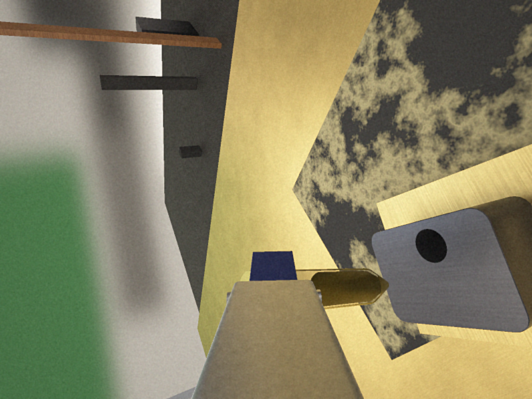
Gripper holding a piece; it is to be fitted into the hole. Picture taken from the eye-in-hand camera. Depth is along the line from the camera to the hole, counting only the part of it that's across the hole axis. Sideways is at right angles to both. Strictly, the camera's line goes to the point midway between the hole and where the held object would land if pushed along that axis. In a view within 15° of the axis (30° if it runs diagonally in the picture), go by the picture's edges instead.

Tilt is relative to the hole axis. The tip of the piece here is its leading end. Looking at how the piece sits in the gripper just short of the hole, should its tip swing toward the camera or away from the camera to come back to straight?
Its tip should swing 14° toward the camera.

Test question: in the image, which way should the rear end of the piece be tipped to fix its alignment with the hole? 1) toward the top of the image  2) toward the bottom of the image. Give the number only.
2

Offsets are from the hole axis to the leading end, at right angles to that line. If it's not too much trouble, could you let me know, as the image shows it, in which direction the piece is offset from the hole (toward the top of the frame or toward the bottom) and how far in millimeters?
Toward the bottom of the frame, 12.9 mm

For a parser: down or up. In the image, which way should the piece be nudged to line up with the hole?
up

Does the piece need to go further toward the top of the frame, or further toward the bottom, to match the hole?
Further toward the top

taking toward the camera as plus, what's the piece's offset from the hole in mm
-11.1 mm

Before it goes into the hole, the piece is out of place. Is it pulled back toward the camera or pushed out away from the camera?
Pushed out
